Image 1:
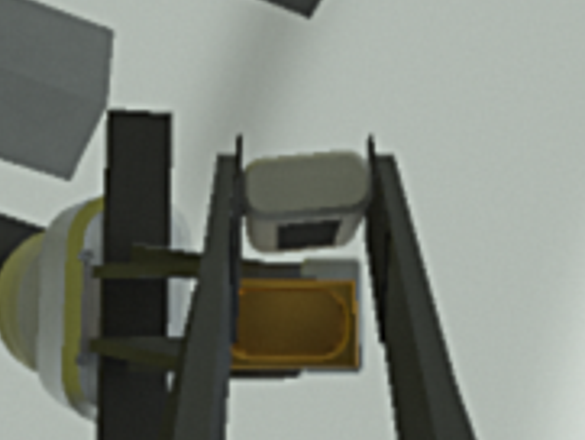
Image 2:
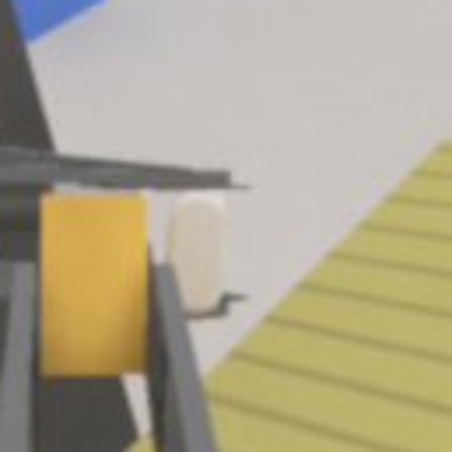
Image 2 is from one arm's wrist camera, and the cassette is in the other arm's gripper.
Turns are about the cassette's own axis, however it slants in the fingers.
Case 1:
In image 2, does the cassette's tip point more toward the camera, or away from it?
toward

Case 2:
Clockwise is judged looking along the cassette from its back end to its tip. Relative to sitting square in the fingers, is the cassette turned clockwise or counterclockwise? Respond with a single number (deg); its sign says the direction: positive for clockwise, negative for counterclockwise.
-6

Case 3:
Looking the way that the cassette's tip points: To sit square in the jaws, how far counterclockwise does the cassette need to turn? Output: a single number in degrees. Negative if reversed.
-6
